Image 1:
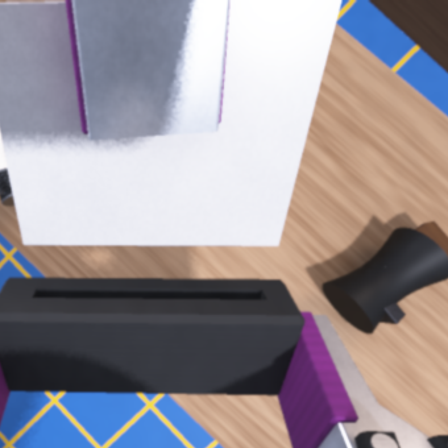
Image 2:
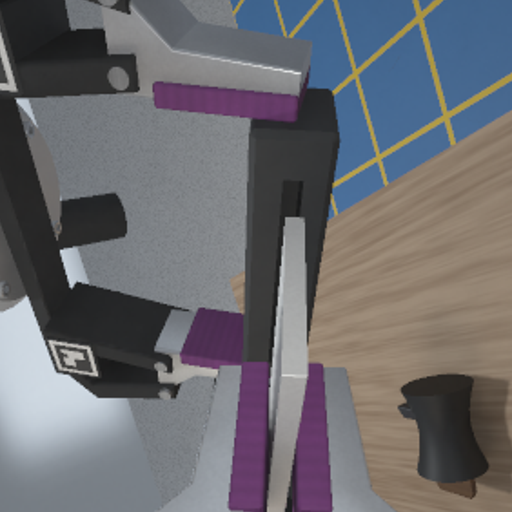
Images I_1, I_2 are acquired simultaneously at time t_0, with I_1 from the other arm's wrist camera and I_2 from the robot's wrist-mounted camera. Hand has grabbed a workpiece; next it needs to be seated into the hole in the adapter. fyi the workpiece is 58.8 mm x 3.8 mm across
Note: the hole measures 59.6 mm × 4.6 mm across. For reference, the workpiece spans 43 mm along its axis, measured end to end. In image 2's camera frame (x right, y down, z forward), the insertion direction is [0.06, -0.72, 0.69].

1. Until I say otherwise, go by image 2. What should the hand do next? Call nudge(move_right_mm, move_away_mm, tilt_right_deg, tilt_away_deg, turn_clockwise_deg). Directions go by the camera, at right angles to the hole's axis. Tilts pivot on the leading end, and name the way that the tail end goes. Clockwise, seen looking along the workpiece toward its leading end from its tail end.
nudge(-0.4, 0.0, 0, 0, 0)
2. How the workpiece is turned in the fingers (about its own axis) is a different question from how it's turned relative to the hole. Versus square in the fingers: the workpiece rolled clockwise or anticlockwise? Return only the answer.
Clockwise
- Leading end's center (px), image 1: (149, 242)
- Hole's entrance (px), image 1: (148, 293)
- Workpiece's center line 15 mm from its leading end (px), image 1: (150, 177)
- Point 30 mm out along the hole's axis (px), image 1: (150, 174)
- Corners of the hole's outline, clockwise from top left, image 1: (36, 287), (262, 289), (267, 299), (32, 297)
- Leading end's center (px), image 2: (283, 323)
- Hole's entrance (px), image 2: (283, 286)
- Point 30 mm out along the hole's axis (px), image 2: (281, 370)
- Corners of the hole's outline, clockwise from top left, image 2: (282, 179), (303, 181), (283, 363), (268, 362)
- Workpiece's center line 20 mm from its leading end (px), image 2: (282, 385)
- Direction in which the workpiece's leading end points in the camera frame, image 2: [0.06, -0.72, 0.69]
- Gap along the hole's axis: 14.4 mm
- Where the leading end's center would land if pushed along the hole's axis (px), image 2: (284, 286)
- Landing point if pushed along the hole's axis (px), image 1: (148, 292)
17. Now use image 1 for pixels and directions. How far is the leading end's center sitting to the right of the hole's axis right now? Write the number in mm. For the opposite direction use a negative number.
0.0
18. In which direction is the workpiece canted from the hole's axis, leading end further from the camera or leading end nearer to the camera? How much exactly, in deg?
0°
